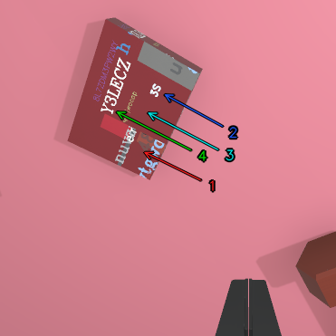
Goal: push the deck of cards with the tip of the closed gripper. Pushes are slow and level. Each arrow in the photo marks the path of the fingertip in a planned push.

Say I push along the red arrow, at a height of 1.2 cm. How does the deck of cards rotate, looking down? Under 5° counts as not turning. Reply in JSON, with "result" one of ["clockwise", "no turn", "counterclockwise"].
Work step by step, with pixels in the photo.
The push goes from (200, 180) to (145, 152).
In the photo, it goes mostly left.
The center of mass is at (133, 105).
The push's line passes below the center of mass.
Pushing left, below the center of mass, turns it clockwise.
Answer: {"result": "clockwise"}
